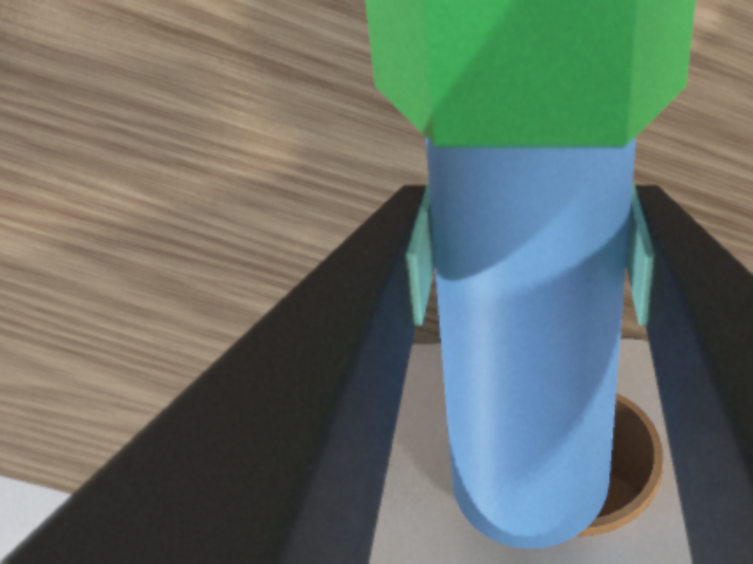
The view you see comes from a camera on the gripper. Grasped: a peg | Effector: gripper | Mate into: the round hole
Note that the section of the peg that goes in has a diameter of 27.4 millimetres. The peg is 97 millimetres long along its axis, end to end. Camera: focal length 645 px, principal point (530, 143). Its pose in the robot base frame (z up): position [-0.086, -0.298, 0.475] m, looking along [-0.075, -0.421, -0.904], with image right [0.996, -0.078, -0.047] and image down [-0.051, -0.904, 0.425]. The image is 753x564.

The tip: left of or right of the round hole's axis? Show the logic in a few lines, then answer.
Tip at (530, 478), round hole at (578, 448)
Gap along the axis ≈ 1.1 mm
Pushed straight in, it lands at (531, 482)
Its miss has a component of 50.3 px left
Scale that way ≈ 5.5 px/mm
Offset = 50.3 / 5.5 = 9.1 mm
So: Left
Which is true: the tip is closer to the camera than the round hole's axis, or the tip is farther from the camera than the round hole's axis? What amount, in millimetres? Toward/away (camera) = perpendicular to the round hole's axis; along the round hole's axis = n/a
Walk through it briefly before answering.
Tip at (530, 478), round hole at (578, 448)
Gap along the axis ≈ 1.1 mm
Pushed straight in, it lands at (531, 482)
Its miss has a component of 29.5 px closer to the camera
Scale that way ≈ 4.81 px/mm
Offset = 29.5 / 4.81 = 6.1 mm
So: 6.1 mm closer
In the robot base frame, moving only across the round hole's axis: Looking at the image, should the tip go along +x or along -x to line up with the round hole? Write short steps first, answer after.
Move right ≈ 9.2 mm, along [1.00, 0.00, -0.09]
Move farther from the camera ≈ 6.1 mm, along [-0.09, 0.00, -1.00]
x: 9.2 × 1.0 + 6.1 × -0.09 = 8.7 mm
So: +x
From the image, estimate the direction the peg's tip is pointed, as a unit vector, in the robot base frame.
[-0.08, -1.00, -0.01]
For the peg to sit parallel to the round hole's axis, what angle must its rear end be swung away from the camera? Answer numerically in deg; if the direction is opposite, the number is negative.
1
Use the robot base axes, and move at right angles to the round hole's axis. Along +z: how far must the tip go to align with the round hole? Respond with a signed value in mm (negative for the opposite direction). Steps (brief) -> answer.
Move right ≈ 9.2 mm, along [1.00, 0.00, -0.09]
Move farther from the camera ≈ 6.1 mm, along [-0.09, 0.00, -1.00]
z: 9.2 × -0.09 + 6.1 × -1.0 = -6.9 mm
So: -6.9
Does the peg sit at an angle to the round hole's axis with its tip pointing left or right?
Left
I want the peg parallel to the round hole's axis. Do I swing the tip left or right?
Right
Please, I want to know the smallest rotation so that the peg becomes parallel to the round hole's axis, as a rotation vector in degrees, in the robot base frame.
[-1, 0, 5]
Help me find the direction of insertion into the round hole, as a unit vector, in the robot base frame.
[0.00, -1.00, 0.00]
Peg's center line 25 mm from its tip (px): (530, 372)
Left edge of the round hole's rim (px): (504, 455)
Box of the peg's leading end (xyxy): [464, 424, 596, 543]
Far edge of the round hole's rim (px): (571, 391)
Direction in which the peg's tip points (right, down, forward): [0.00, 0.90, 0.43]
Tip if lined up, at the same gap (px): (578, 444)
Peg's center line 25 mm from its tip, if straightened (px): (518, 371)
